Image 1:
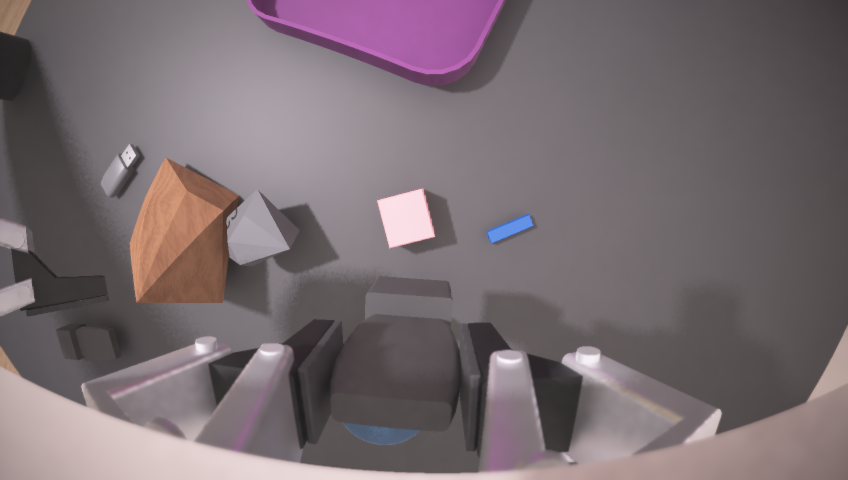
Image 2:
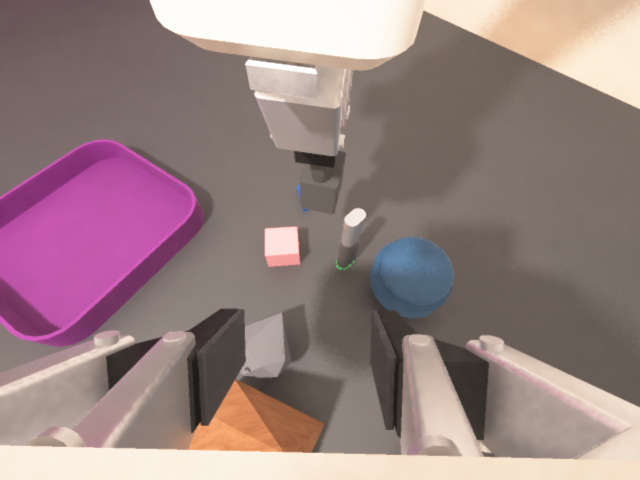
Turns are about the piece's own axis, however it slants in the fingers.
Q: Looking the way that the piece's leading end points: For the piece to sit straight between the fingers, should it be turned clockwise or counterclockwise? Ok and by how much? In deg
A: Counterclockwise, 4 degrees

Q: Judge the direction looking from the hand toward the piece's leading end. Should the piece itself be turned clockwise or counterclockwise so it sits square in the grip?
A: Counterclockwise

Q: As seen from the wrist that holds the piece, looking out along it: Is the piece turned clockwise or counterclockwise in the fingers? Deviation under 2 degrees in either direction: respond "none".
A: Clockwise

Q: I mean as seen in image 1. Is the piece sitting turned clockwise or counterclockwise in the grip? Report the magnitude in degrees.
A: Clockwise, 4 degrees

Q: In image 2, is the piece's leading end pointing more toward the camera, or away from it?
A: Away
